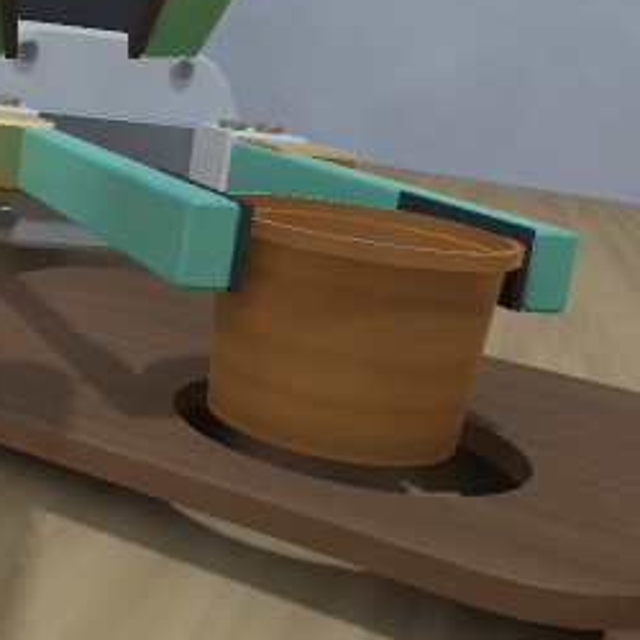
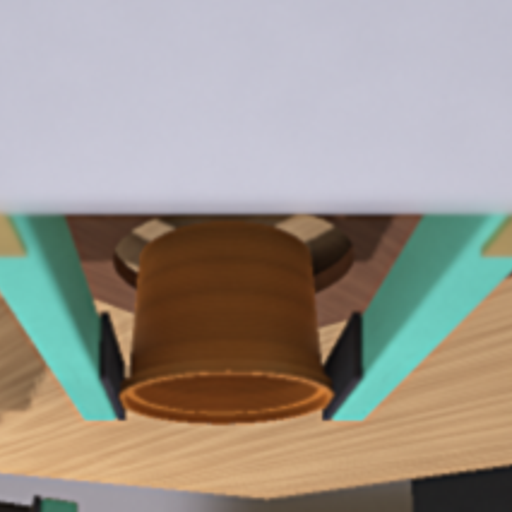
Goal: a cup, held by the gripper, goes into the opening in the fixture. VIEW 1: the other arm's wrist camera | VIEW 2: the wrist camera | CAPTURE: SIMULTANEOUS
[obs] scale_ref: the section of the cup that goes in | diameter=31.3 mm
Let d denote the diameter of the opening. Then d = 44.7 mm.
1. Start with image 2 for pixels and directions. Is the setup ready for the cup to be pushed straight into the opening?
Yes. It's lined up and straight, so slide it straight in.
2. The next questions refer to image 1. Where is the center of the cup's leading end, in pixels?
[328, 421]
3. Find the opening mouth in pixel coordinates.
[347, 428]
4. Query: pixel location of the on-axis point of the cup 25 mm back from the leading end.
[360, 231]
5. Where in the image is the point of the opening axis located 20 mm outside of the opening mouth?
[372, 275]
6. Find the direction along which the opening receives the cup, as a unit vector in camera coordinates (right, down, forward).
[-0.12, 0.98, 0.14]
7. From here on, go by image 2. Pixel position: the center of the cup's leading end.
[224, 261]
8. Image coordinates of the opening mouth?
[233, 265]
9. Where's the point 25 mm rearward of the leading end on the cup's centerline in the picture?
[225, 394]
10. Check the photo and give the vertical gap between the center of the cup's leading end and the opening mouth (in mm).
0.2 mm
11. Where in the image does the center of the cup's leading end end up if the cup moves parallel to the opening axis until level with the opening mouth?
[224, 260]
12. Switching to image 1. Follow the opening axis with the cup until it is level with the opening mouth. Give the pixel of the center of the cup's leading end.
[328, 422]
